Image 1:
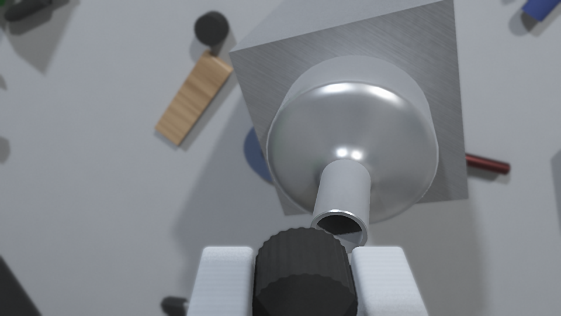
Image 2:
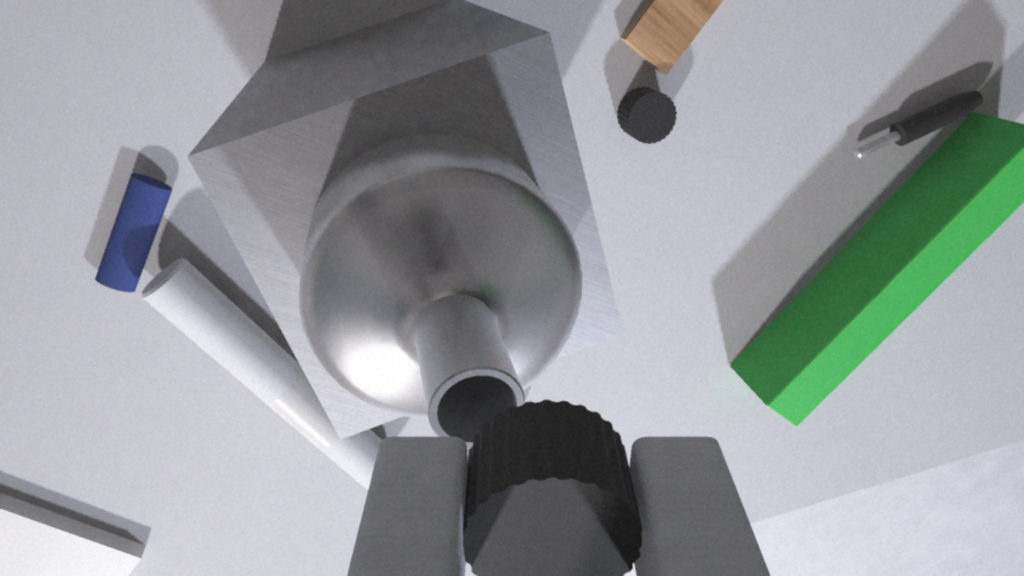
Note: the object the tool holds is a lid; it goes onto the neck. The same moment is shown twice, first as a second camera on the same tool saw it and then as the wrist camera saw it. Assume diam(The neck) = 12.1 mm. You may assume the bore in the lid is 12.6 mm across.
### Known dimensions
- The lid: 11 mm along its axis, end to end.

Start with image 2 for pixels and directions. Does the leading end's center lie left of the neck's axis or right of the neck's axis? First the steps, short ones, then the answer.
Leading end at (546, 462), neck at (477, 409)
Gap along the axis ≈ 10.4 mm
Pushed straight on, it lands at (525, 407)
Its miss has a component of 46.1 px right
Scale that way ≈ 8.12 px/mm
Offset = 46.1 / 8.12 = 5.7 mm
So: Right
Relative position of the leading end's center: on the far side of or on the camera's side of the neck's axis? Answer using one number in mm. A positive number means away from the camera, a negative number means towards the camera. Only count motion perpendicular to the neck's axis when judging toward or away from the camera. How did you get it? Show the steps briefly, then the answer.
Image 2: leading end at (546, 462), neck at (477, 409)
Image 1: leading end at (301, 263), neck at (338, 233)
Let g be the gap along the axis, d the offset away from image 2's camera, and s the offset to the right in image 2
s ≈ 5.7 mm
In image 2 it looks 7.7 mm out along the axis: 0.6 g + 0.8 d - 0.04 s = 7.7
In image 1 it looks 6.6 mm out along the axis: 0.67 g - 0.71 d + 0.21 s = 6.6
Solving: g = 10.3 mm, d = 2.2 mm
So: 2.2
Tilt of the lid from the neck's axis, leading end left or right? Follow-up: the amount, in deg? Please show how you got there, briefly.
Leading end at (546, 462)
10 mm back along its center line: (551, 534)
If it were straight, that would be at (573, 529)
The difference has a component of 22.0 px left
At about 10.2 px/mm, that's 22.0 / 10.2 = 2.2 mm
Its back end leans asin(2.2 / 10) = 13° that way, so its leading end points right
So: Right, 13°
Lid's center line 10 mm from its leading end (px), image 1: (304, 306)
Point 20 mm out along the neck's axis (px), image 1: (327, 314)
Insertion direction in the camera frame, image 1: [0.21, -0.52, 0.83]
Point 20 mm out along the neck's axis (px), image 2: (512, 531)
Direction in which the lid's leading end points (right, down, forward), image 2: [0.00, -0.48, 0.88]
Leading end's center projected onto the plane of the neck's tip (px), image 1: (309, 227)
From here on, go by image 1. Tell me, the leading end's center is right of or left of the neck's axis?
Left
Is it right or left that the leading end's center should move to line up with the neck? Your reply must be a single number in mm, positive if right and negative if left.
6.1
